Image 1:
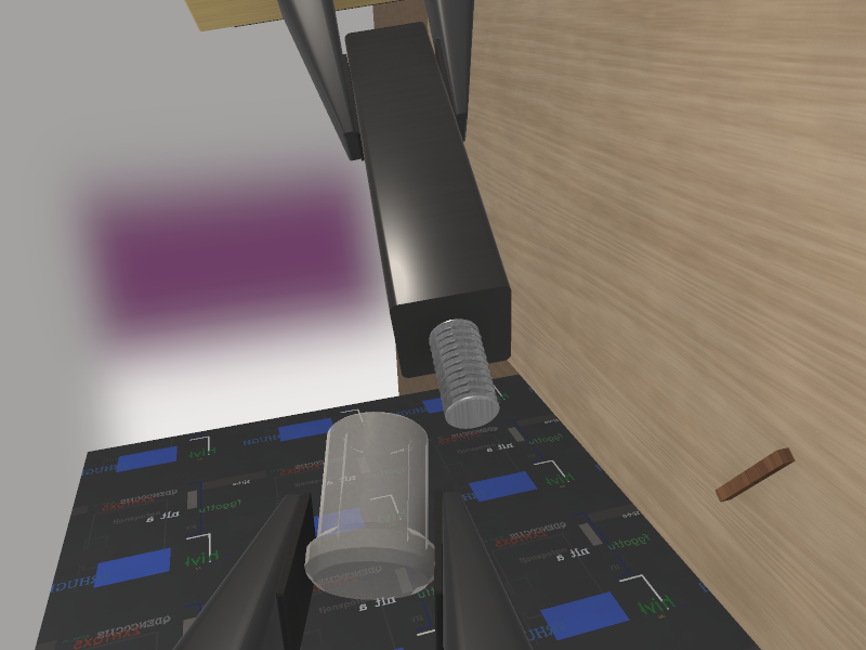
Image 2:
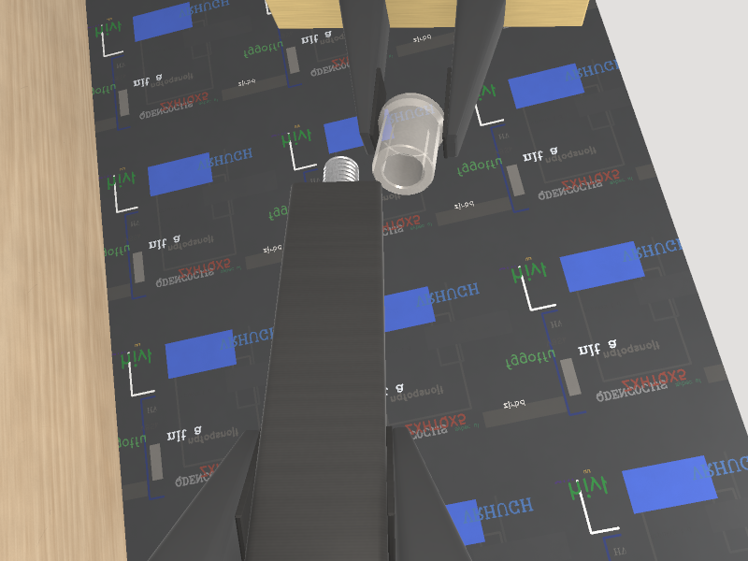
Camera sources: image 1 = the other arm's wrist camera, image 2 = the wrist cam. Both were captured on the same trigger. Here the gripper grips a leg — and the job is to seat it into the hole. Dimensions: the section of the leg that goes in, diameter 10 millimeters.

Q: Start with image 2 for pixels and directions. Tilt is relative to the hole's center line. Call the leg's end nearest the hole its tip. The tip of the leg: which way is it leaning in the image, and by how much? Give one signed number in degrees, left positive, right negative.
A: 9°

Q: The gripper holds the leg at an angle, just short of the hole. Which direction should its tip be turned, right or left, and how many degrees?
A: Right, 9 degrees

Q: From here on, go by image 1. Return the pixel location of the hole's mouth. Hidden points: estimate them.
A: (377,436)

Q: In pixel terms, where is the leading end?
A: (472,414)

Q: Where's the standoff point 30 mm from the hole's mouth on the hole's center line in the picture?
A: (383,304)

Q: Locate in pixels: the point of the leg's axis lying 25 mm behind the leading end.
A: (447,308)

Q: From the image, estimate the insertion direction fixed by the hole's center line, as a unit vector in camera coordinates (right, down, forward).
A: [0.01, 0.79, -0.62]

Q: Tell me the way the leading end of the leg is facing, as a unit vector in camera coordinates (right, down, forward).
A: [0.16, 0.75, -0.64]

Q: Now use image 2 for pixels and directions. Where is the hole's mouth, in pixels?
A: (402,171)

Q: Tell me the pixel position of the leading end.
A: (341,169)

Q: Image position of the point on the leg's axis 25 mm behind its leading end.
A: (338,233)

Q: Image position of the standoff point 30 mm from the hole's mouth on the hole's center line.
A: (387,247)

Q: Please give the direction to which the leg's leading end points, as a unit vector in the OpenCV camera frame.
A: [0.00, -0.76, 0.65]

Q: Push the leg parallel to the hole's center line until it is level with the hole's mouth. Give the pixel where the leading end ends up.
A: (343,163)

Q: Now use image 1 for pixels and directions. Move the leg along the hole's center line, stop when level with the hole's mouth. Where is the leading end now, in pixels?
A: (473,428)
